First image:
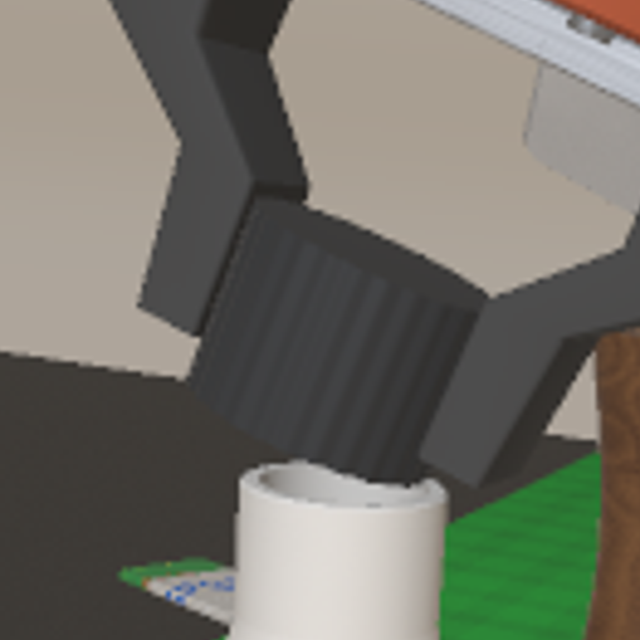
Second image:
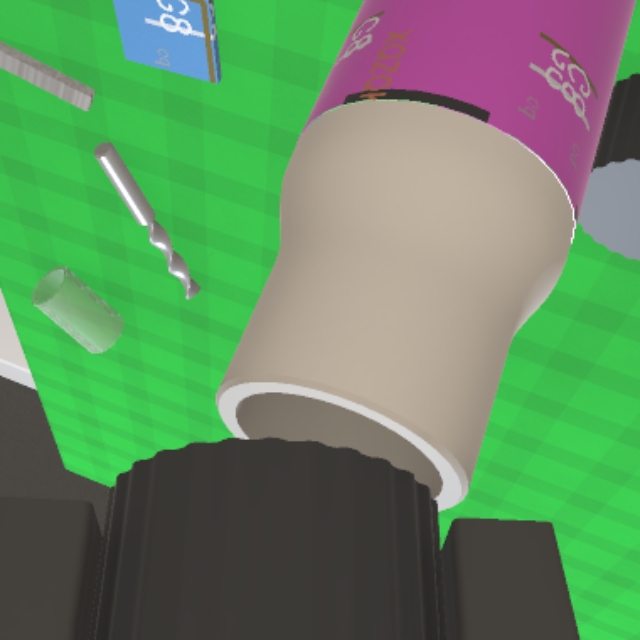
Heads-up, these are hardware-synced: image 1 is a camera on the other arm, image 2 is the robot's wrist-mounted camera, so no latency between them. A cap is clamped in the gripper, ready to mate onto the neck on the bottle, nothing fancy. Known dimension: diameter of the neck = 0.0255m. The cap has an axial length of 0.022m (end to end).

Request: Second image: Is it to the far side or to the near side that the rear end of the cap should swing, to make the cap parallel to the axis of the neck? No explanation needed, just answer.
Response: Far side
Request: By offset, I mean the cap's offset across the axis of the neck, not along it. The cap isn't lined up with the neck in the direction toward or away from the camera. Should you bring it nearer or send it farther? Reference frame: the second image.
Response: Nearer
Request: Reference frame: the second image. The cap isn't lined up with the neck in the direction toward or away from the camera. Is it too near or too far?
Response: Too far
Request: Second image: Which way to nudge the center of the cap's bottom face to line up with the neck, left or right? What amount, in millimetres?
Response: 4 mm right
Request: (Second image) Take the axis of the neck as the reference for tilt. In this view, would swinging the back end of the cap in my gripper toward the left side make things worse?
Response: No
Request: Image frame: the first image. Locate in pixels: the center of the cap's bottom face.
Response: (309,427)
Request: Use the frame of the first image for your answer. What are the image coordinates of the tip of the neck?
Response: (344,483)
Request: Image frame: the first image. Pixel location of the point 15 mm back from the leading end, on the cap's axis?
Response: (357,311)
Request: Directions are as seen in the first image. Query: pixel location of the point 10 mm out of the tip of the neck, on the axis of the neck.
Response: (349,401)
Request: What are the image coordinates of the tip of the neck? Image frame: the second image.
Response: (336,451)
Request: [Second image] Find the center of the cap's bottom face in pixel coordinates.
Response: (272,510)
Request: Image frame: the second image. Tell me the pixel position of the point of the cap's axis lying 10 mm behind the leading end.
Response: (268,619)
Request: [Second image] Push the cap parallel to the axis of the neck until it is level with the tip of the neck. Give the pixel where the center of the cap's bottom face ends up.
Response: (297,447)
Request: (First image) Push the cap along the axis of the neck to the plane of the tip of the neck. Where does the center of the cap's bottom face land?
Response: (306,482)
